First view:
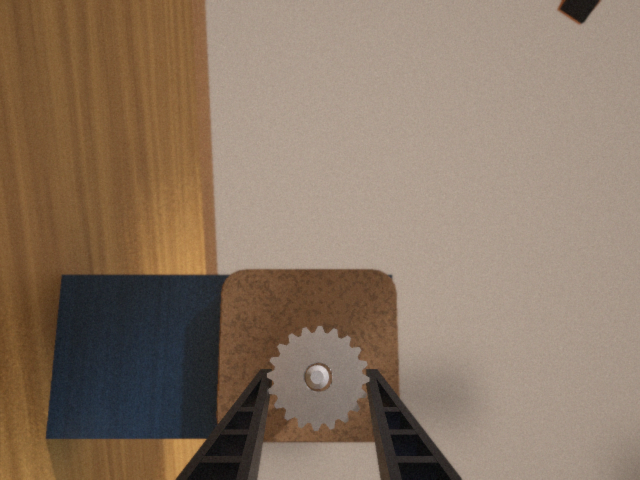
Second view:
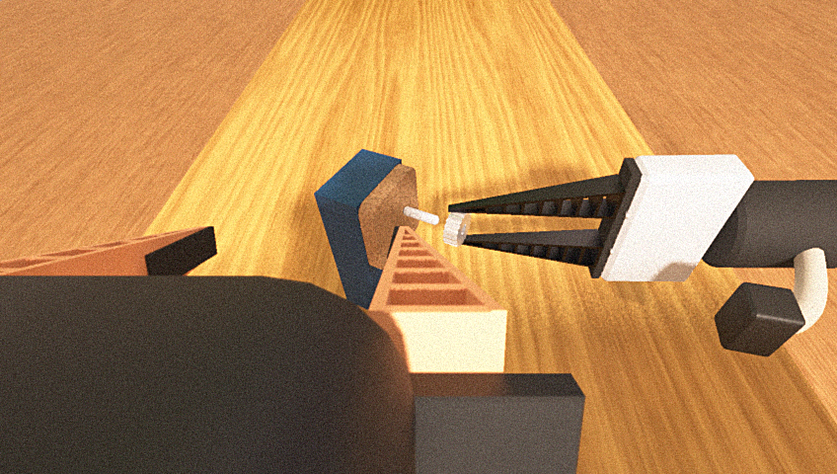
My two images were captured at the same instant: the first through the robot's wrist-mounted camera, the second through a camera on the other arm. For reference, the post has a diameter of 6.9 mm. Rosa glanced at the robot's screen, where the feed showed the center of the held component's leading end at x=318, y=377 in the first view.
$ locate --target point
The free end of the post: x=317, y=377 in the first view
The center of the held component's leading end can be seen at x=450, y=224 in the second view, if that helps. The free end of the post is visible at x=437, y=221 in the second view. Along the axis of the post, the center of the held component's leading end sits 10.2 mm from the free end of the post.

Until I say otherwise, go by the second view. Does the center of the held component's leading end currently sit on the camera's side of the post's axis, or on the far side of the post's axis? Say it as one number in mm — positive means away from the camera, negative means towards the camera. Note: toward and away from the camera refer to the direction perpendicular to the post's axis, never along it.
-0.3
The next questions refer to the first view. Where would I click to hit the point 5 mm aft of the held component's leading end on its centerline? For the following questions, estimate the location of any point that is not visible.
x=318, y=377
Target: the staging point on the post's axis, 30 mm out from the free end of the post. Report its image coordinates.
x=316, y=377
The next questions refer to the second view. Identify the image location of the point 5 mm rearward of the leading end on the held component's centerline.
x=457, y=227
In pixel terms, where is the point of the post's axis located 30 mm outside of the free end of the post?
x=477, y=233
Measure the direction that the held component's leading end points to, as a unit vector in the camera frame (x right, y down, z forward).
[-0.88, -0.31, 0.36]
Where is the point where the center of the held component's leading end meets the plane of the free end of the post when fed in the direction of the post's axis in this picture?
x=437, y=220
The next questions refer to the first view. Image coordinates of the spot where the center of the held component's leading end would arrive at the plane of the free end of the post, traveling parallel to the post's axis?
x=318, y=377
